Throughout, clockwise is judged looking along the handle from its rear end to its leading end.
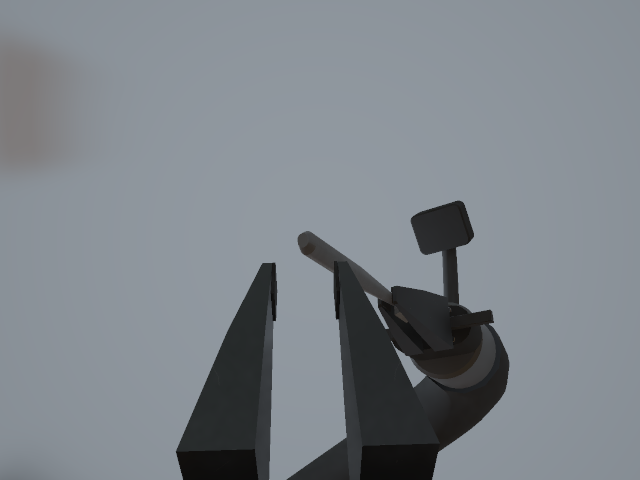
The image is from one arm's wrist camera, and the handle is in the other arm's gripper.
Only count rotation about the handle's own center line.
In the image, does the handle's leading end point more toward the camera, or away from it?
Toward
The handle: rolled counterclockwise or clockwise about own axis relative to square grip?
Clockwise
